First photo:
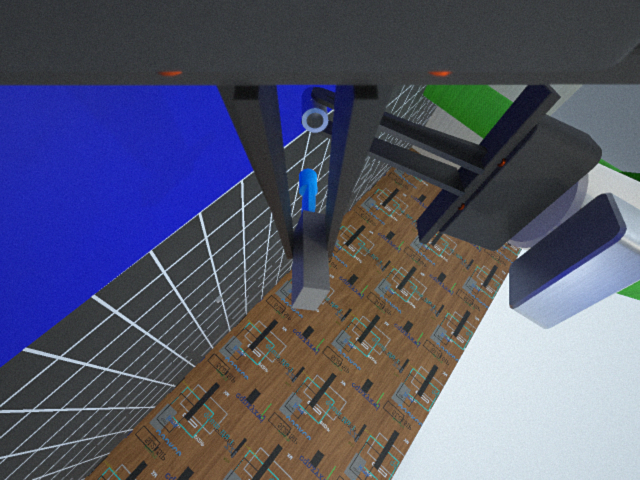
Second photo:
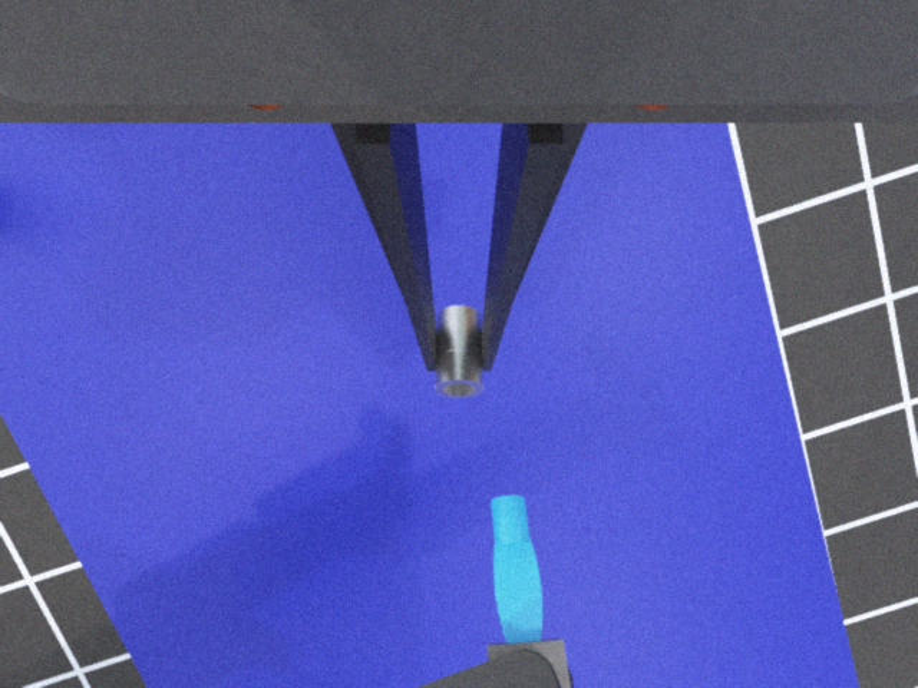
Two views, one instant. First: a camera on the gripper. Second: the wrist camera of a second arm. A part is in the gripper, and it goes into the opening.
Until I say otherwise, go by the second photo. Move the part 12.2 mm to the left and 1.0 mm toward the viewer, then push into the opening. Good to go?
Not yet. Tilt the part's back end 4° to the left, pivoting on its tip. Then make that move, and push it straight in.

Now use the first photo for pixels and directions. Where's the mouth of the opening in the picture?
(315, 120)

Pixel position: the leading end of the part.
(307, 175)

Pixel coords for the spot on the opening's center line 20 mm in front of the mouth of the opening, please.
(316, 142)

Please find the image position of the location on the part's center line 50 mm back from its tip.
(309, 261)

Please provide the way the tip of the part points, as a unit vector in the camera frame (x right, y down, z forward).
[-0.03, -0.80, 0.60]

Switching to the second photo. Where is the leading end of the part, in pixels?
(507, 498)

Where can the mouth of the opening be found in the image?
(459, 389)

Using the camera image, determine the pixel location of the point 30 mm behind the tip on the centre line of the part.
(523, 636)

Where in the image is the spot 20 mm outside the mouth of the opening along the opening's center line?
(459, 460)

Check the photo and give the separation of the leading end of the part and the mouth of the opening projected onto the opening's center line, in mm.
29.8 mm

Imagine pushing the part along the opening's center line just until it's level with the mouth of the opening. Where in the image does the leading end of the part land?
(502, 390)

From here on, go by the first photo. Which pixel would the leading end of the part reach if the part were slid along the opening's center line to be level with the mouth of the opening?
(306, 140)

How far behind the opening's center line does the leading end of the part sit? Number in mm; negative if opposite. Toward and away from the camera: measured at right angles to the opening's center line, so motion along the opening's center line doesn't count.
+11.3

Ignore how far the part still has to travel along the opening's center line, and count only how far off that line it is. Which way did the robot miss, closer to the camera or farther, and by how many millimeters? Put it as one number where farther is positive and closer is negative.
+11.3 mm

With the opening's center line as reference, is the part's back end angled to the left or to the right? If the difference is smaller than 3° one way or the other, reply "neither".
neither
